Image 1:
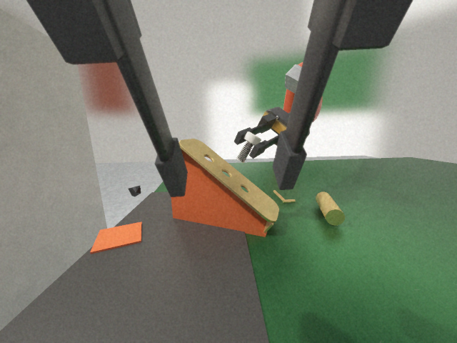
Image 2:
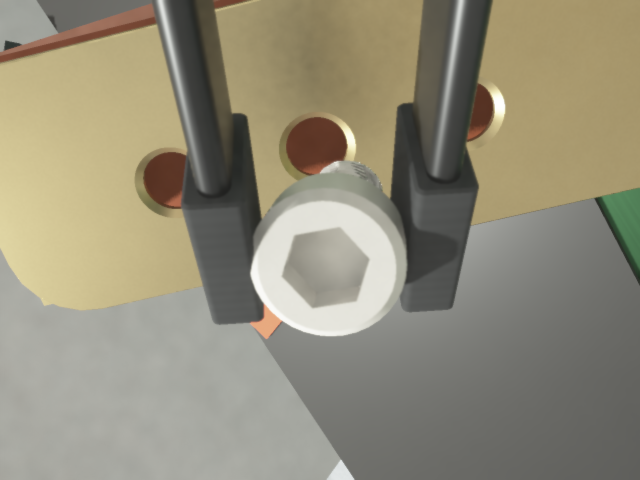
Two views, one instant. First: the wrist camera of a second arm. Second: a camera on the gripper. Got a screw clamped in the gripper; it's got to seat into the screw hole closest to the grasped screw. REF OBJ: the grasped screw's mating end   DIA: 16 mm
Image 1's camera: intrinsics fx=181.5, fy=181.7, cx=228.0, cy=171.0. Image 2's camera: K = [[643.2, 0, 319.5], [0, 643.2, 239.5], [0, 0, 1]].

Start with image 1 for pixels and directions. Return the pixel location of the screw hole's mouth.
(226, 172)
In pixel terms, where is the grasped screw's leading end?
(240, 160)
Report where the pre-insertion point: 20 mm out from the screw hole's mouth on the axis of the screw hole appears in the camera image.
(233, 163)
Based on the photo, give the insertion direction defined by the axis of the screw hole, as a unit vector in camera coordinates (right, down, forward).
[-0.54, 0.74, 0.39]
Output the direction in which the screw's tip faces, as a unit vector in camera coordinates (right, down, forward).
[-0.49, 0.84, 0.22]
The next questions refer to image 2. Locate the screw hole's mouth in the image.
(317, 149)
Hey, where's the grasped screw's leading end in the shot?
(348, 194)
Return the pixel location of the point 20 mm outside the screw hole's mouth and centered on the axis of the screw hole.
(320, 176)
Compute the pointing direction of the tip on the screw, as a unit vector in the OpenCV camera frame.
[0.12, -0.32, 0.94]
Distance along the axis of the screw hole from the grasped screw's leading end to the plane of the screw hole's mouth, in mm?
31.4 mm
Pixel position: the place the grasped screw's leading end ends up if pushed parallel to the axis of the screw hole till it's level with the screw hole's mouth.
(338, 149)
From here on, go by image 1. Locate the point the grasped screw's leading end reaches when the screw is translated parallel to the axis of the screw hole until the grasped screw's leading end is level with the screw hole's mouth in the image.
(229, 175)
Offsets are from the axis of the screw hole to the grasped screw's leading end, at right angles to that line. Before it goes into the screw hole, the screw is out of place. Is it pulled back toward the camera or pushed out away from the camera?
Pulled back
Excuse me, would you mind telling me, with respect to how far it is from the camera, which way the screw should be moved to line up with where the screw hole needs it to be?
Farther from the camera
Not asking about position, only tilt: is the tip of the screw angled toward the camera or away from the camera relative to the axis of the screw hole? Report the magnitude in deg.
Toward, 10 deg
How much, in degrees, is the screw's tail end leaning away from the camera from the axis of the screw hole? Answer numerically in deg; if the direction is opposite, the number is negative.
10
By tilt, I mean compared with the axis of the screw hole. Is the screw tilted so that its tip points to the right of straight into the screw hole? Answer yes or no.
yes
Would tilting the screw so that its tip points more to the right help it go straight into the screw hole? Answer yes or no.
no
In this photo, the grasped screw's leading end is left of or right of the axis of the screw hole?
Right
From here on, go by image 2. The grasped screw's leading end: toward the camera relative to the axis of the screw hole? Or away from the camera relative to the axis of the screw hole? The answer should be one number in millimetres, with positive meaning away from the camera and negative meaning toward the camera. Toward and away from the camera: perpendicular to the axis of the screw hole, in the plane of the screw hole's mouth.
1.1
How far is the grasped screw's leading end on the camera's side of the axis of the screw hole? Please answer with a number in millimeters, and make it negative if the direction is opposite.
-1.1
